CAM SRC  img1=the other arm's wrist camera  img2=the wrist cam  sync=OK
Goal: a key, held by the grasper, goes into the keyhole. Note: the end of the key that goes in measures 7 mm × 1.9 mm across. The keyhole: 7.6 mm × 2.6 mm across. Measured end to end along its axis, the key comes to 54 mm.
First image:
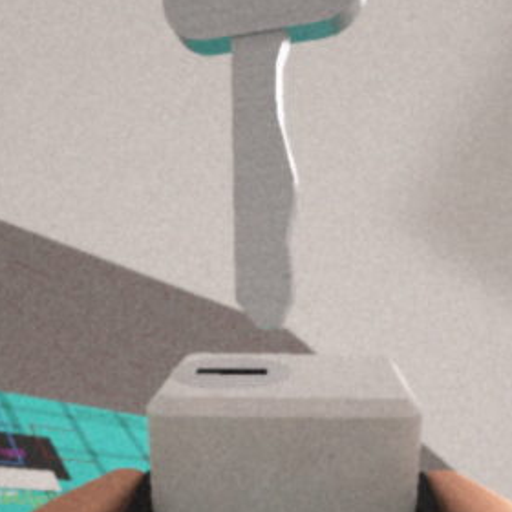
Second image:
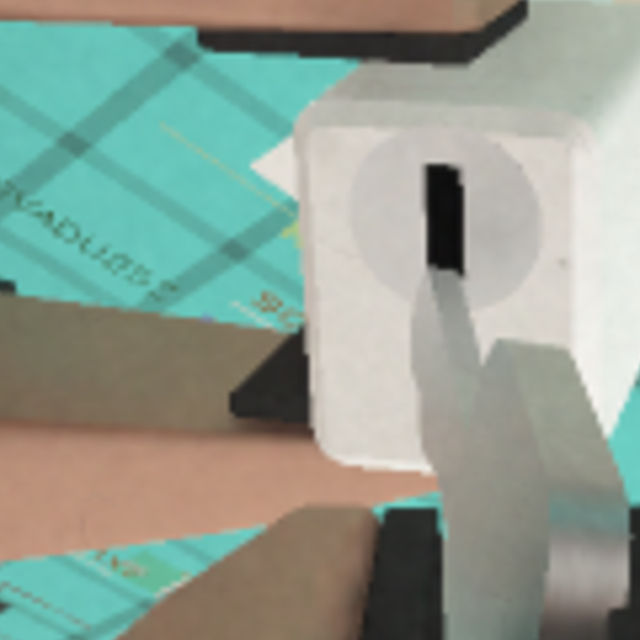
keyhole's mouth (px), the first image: (232, 371)
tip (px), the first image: (269, 328)
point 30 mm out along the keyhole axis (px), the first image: (224, 59)
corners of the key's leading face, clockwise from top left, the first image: (257, 327), (276, 326), (281, 329), (262, 330)
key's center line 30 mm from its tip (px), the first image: (264, 52)
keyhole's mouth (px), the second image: (444, 220)
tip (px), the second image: (429, 305)
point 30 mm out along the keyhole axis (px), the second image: (279, 412)
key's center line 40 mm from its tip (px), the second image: (496, 620)
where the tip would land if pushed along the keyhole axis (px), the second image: (449, 279)
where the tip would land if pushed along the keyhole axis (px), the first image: (269, 371)

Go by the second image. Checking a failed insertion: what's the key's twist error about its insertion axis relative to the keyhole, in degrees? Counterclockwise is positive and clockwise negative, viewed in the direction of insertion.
-13°

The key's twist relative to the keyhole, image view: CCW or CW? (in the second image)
CW

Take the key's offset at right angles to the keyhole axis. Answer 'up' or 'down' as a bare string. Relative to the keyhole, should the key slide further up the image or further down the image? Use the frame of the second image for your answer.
up

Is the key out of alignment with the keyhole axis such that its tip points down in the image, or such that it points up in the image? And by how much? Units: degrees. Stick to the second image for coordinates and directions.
down, 2°

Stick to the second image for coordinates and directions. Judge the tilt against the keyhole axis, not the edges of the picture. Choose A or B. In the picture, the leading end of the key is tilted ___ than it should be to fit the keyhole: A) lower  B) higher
A

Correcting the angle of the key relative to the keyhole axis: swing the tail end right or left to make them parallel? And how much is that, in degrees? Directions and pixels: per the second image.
left, 20°

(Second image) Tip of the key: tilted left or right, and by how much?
Left by 20°
